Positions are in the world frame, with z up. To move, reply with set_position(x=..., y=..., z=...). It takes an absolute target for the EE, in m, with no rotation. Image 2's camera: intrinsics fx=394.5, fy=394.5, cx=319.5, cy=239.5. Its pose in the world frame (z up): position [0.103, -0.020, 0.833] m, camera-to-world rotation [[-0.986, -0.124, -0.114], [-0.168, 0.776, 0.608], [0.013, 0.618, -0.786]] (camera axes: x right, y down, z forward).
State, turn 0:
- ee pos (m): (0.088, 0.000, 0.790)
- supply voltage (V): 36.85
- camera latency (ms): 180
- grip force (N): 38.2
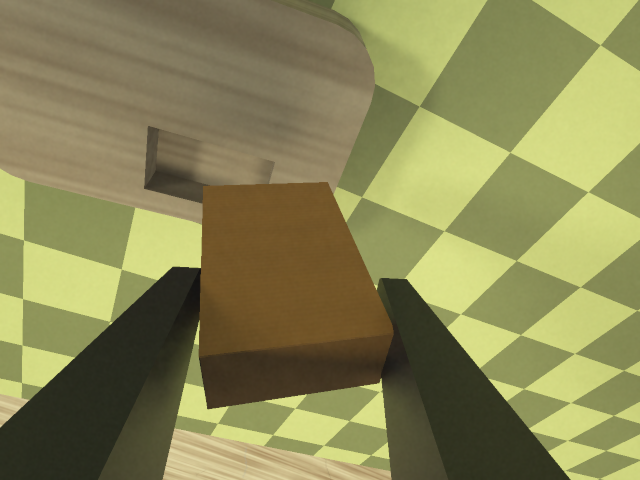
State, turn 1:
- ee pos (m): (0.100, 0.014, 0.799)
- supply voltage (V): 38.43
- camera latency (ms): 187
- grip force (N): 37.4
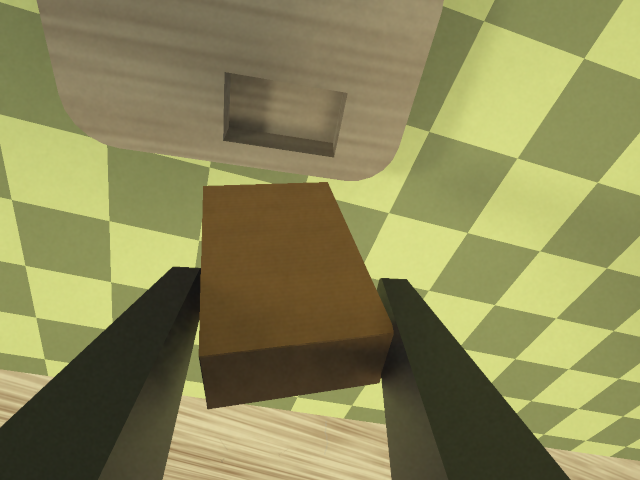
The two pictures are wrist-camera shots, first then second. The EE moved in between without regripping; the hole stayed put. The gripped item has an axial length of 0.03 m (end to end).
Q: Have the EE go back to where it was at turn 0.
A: set_position(x=0.088, y=0.000, z=0.790)

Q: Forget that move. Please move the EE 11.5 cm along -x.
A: set_position(x=-0.015, y=0.014, z=0.799)

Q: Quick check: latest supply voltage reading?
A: 38.43 V
